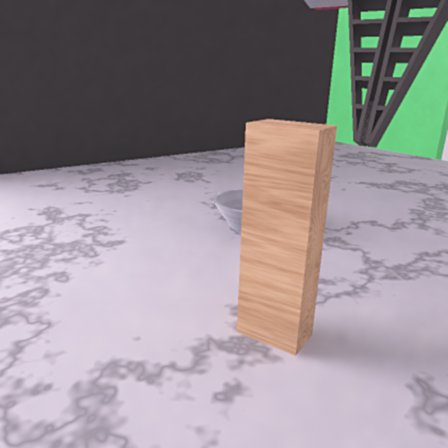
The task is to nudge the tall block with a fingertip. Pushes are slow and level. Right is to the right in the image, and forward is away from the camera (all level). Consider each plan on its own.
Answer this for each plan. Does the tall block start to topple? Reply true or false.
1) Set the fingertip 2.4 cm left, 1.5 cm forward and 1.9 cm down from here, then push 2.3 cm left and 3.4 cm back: true
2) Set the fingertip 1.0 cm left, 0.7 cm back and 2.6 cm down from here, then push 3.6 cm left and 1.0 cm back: true
